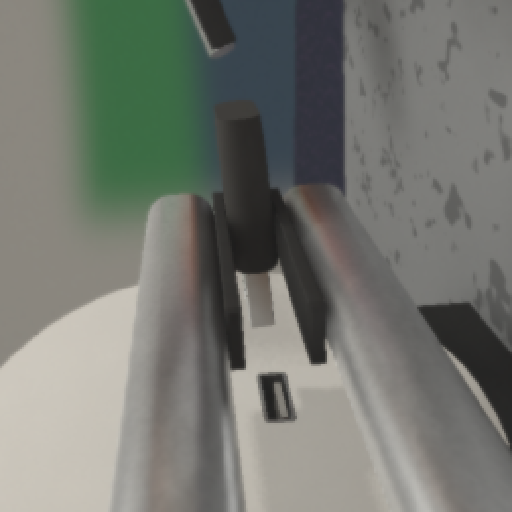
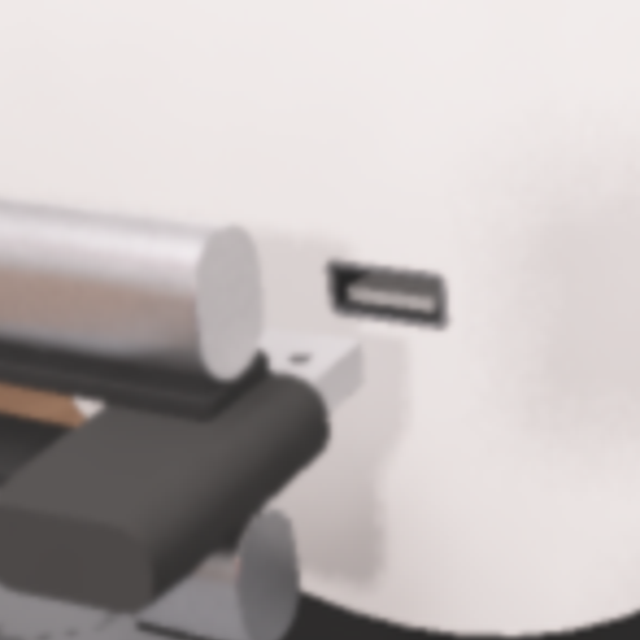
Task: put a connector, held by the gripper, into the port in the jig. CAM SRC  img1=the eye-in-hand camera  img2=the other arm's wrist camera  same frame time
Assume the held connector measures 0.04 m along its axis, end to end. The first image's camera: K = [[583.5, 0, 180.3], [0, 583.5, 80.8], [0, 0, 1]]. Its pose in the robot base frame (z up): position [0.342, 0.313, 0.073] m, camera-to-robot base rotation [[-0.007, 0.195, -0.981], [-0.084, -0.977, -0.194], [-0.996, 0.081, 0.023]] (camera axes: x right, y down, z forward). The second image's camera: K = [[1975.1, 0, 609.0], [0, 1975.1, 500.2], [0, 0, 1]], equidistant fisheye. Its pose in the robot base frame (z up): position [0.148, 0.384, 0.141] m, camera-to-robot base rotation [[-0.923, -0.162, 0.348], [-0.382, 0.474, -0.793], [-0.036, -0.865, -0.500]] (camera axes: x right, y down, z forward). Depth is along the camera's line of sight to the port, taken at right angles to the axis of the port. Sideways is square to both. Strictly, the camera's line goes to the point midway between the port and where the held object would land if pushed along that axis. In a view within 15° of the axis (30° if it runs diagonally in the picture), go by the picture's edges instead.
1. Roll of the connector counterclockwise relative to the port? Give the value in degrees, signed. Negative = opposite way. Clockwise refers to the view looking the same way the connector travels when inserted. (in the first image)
0
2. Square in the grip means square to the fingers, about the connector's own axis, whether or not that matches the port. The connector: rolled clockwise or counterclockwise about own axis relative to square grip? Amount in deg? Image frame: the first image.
0°
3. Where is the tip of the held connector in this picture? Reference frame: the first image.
(259, 310)
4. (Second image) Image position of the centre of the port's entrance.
(386, 294)
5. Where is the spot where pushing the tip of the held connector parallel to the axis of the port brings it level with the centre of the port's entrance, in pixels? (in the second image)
(398, 277)
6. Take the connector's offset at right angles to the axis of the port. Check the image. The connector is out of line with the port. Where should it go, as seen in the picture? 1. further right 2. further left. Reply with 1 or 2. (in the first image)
1
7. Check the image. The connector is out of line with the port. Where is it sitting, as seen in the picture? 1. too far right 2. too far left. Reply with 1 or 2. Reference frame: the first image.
2
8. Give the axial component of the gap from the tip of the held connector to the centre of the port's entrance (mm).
18.3 mm
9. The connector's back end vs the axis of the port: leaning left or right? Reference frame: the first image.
Left
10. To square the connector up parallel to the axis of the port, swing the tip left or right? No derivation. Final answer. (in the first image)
Left
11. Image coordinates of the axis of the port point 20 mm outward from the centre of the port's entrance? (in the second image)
(284, 380)
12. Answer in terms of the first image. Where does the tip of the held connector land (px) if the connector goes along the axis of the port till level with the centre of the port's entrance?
(264, 391)
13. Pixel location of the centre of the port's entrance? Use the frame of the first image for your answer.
(275, 396)
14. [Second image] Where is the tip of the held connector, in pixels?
(306, 354)
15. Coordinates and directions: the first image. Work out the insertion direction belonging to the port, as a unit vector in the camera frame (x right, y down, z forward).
[0.08, 0.98, 0.19]
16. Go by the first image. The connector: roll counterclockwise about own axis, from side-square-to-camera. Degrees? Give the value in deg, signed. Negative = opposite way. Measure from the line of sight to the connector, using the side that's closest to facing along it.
3
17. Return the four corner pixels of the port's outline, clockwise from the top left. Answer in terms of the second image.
(331, 265), (439, 279), (443, 324), (335, 308)
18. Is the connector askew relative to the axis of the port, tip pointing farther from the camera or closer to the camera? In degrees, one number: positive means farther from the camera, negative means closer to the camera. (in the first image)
-2
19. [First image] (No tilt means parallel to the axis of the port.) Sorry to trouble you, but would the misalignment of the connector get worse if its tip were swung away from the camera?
No
